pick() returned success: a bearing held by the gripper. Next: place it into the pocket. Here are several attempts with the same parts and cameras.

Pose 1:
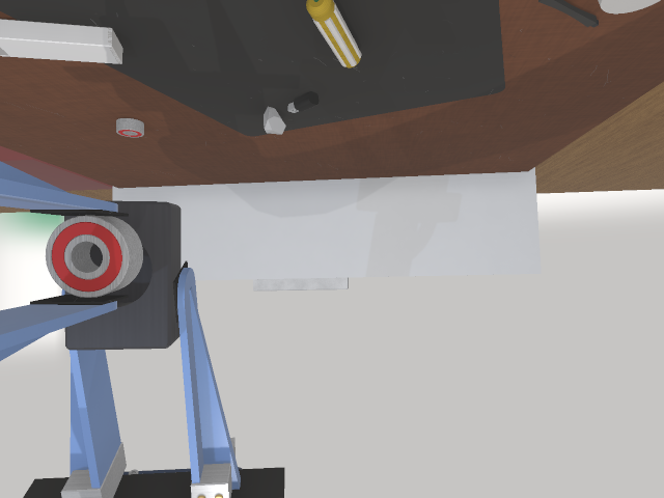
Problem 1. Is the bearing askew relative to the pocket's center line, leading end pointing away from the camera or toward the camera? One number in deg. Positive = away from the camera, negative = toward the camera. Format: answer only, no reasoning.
-5

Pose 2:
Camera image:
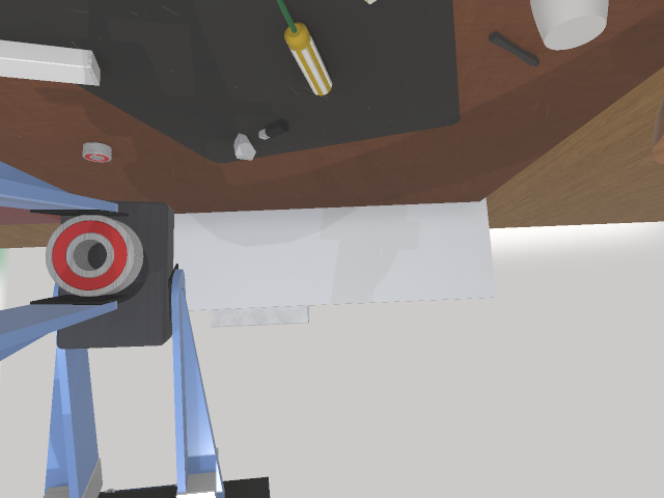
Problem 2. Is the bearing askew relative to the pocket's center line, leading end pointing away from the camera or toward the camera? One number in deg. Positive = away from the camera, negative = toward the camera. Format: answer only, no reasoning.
-3

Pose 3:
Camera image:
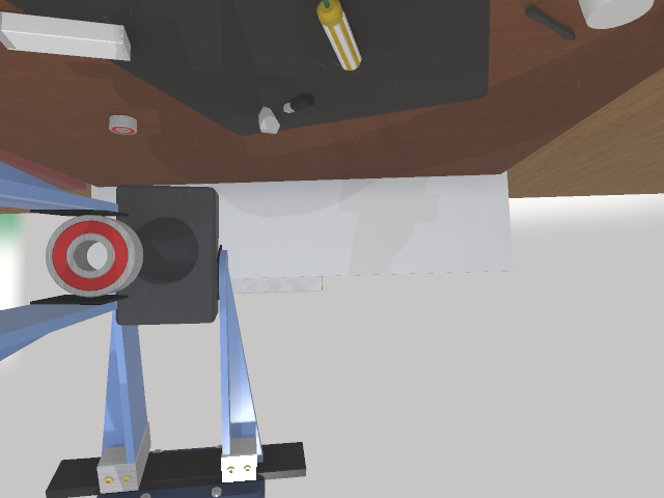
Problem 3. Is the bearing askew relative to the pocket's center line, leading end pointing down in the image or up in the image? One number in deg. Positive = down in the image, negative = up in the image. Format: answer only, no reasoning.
+2
